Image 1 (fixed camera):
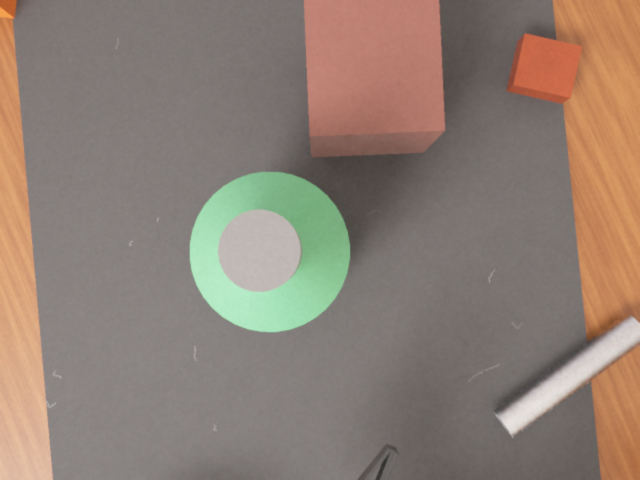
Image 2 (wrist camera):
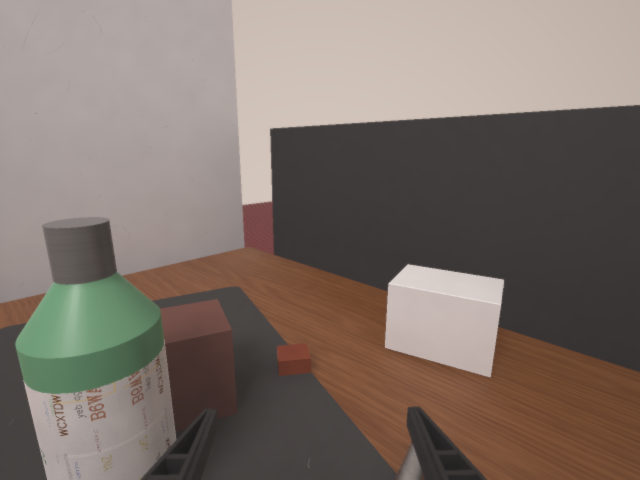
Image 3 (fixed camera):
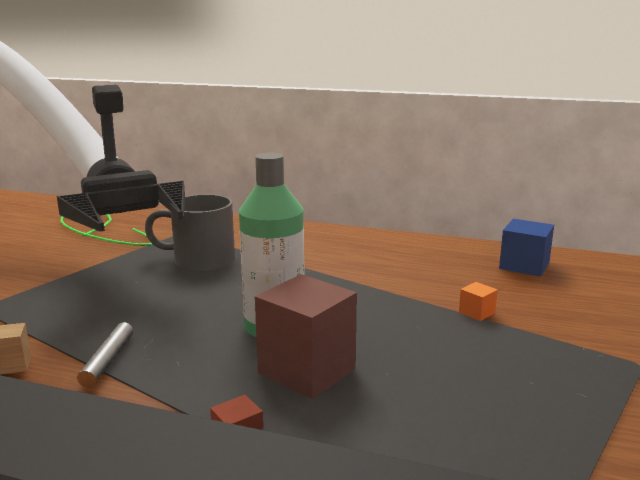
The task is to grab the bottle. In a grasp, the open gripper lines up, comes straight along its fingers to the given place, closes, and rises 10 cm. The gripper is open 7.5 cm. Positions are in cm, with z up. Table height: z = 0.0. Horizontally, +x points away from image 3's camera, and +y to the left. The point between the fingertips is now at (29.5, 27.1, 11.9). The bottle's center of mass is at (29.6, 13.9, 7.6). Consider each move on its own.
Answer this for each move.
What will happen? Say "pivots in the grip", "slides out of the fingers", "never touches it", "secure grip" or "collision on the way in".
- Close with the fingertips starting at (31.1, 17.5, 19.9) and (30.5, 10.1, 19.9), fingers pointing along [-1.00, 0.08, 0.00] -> never touches it
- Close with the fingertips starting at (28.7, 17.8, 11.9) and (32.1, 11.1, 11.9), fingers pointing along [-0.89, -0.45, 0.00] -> secure grip
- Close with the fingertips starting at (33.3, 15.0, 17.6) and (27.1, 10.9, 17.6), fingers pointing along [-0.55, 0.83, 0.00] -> slides out of the fingers
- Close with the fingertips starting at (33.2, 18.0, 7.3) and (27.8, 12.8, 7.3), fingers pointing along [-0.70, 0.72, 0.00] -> collision on the way in
